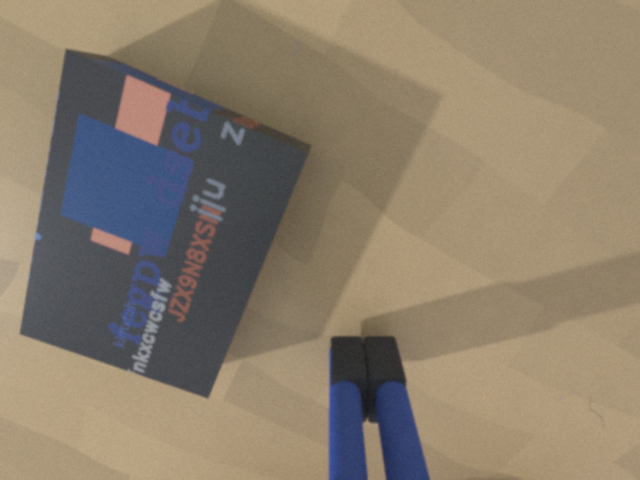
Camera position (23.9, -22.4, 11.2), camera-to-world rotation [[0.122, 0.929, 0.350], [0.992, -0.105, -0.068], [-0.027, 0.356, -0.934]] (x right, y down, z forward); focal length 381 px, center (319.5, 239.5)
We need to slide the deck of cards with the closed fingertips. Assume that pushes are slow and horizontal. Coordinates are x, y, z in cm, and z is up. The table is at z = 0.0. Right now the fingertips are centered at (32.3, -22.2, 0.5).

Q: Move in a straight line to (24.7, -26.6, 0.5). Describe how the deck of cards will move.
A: It slides, and turns counterclockwise by about 45° (seen from above).

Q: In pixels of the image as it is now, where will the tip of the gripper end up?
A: (182, 145)
